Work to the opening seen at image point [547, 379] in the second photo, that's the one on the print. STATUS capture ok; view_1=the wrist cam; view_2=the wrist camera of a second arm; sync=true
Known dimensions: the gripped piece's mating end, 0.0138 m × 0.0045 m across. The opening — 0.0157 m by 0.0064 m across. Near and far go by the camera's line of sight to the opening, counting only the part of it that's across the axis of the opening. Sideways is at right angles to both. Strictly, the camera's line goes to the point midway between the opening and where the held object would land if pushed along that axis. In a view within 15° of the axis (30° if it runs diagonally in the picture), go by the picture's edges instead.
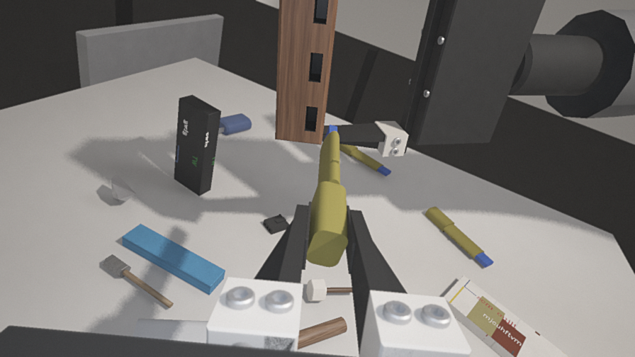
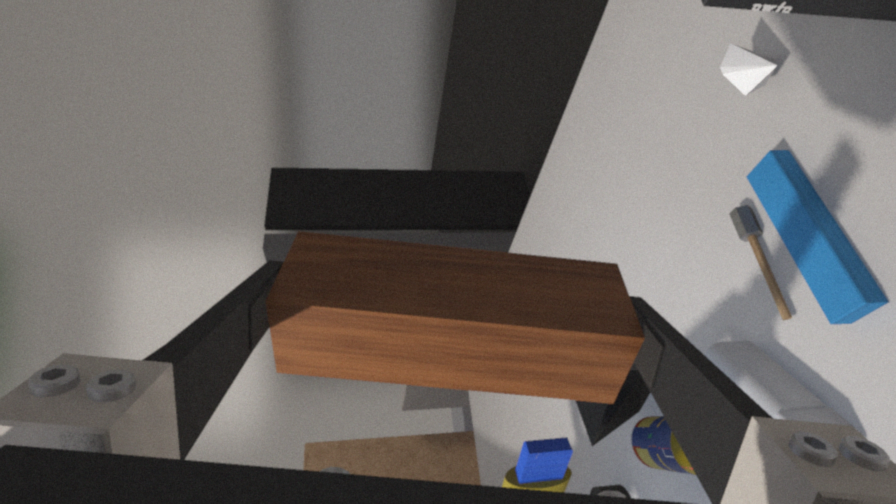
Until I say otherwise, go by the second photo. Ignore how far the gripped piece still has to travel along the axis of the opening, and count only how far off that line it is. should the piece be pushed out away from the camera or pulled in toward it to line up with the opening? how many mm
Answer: pushed out away from the camera, 11 mm
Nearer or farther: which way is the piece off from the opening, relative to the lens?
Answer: Nearer
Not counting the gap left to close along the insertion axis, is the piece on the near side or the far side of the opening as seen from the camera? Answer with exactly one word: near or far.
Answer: near
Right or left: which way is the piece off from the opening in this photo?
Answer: It's off to the right.
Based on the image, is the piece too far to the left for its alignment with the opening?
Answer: No
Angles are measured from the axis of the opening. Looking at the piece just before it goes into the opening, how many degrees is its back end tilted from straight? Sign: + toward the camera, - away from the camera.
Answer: +1.7°
